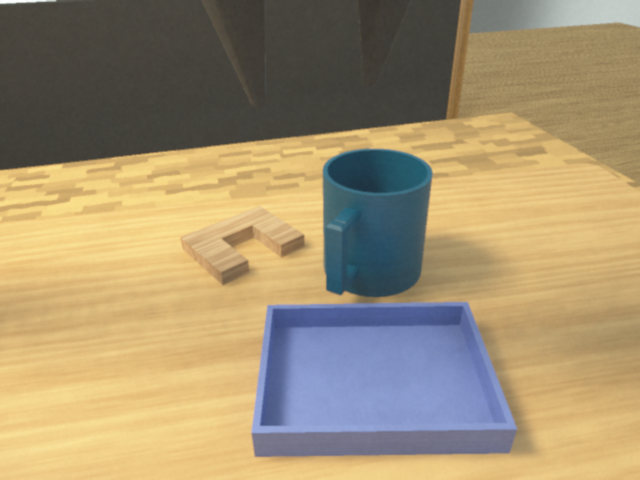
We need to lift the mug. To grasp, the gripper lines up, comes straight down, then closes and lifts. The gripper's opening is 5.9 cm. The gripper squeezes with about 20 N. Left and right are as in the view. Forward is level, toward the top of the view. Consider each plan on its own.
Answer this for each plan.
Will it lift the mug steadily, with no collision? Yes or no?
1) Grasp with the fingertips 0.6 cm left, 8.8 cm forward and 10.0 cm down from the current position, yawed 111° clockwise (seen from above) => No
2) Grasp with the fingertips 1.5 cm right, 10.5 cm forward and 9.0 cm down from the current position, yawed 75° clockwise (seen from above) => Yes
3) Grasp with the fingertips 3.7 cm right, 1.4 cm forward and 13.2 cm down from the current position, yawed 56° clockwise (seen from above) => No
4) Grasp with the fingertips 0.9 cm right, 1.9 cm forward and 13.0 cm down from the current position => No
